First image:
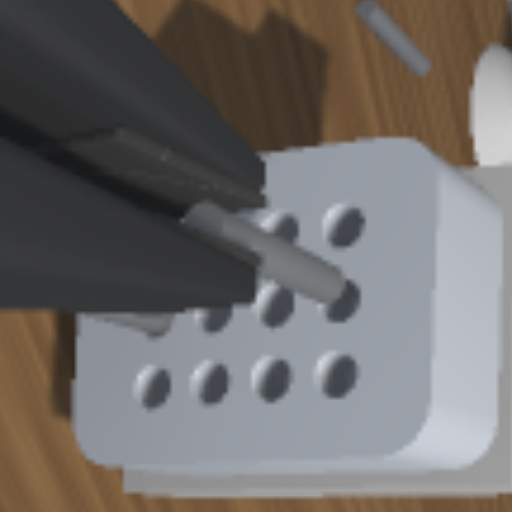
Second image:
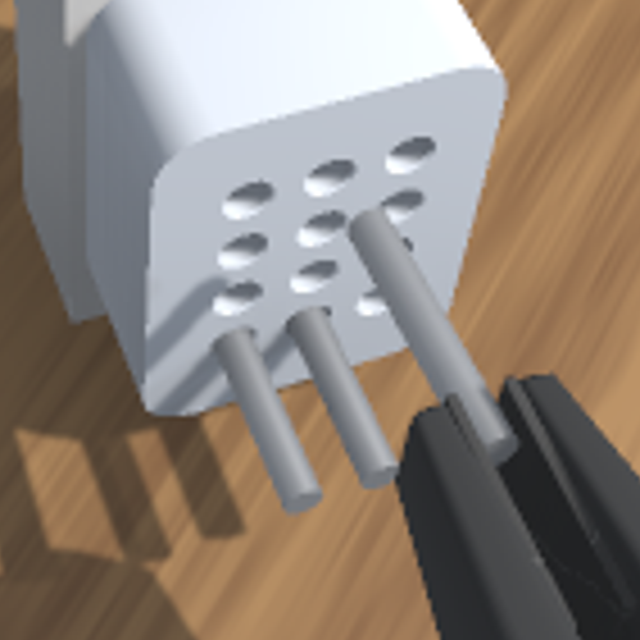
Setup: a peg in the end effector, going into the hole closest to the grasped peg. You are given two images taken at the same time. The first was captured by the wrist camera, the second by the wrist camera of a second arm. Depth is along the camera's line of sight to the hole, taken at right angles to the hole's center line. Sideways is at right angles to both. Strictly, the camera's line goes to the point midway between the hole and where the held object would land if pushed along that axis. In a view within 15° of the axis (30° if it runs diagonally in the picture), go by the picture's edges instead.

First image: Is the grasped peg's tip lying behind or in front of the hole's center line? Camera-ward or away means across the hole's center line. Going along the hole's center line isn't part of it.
in front

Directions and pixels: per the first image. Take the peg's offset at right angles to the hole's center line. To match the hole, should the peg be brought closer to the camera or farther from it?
Farther

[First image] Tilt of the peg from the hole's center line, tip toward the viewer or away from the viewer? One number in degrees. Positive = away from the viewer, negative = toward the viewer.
+4
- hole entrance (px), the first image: (338, 299)
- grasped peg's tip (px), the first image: (326, 284)
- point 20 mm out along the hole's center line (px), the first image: (251, 265)
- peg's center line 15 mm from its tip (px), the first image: (267, 256)
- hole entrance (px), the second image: (330, 177)
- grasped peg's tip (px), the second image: (367, 223)
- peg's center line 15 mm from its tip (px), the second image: (431, 337)
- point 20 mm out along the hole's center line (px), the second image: (408, 331)
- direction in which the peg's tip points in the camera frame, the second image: [-0.34, -0.70, 0.63]
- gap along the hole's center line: 8.6 mm
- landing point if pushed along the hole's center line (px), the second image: (334, 159)
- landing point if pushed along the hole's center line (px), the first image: (361, 298)
